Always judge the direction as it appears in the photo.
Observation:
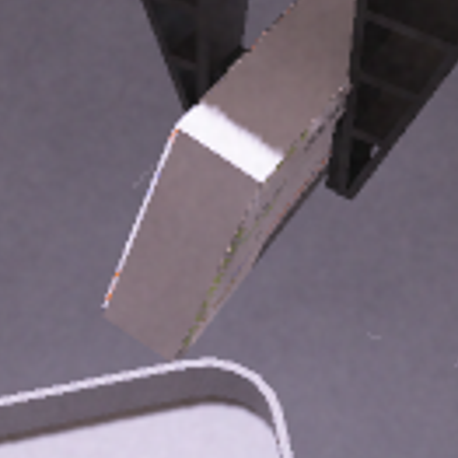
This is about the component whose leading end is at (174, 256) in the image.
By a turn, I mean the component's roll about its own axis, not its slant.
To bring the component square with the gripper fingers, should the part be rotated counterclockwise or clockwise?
counterclockwise
